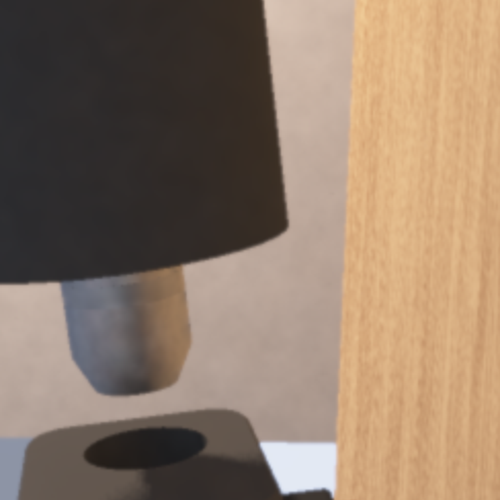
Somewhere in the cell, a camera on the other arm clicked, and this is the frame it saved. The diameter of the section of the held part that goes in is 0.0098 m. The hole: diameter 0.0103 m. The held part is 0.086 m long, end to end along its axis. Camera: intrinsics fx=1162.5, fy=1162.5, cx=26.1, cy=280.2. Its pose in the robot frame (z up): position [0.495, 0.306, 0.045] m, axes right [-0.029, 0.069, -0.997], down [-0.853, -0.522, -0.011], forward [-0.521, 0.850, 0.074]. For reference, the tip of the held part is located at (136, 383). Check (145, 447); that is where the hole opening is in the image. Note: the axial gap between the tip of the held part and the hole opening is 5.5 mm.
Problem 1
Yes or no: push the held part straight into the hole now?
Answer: Yes. It's lined up and straight, so guide it straight in.

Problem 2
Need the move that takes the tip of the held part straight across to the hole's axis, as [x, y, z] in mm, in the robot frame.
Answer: [0.0, 0.0, 0.0]

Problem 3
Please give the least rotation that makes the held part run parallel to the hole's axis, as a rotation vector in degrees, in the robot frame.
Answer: [0, 0, 0]
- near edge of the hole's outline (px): (148, 468)
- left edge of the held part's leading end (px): (94, 388)
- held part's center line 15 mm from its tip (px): (110, 201)
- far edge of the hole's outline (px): (142, 428)
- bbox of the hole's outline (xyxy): [83, 426, 207, 470]
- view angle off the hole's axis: 71 degrees
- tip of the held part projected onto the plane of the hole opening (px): (145, 447)
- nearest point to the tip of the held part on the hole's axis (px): (136, 383)
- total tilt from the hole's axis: 0 degrees
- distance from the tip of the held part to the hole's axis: 0.0 mm
